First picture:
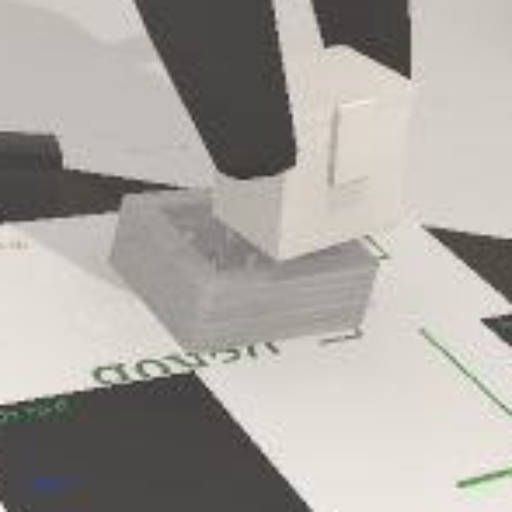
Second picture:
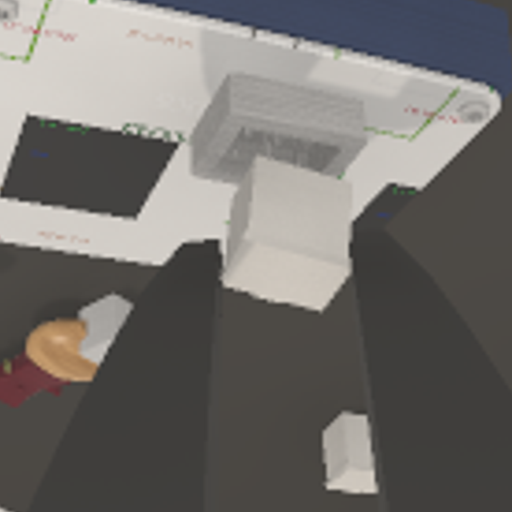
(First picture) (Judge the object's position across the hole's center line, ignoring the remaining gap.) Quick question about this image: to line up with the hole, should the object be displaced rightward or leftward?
It should be displaced leftward.
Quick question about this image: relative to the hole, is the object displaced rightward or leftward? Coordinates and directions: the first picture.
It's displaced rightward.
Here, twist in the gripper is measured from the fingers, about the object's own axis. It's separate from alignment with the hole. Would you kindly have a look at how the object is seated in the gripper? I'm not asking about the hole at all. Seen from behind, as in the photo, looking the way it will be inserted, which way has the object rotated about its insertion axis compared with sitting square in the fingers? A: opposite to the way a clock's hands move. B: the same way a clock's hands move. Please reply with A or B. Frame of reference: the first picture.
B
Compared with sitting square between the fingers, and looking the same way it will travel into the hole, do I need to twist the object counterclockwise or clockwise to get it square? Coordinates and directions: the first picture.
counterclockwise
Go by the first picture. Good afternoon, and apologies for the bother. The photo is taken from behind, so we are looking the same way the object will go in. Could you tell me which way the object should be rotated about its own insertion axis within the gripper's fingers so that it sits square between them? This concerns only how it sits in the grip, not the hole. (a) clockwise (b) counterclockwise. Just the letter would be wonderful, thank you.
b
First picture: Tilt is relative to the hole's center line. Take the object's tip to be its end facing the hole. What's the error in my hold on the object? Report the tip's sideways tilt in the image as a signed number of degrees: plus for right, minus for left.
10°
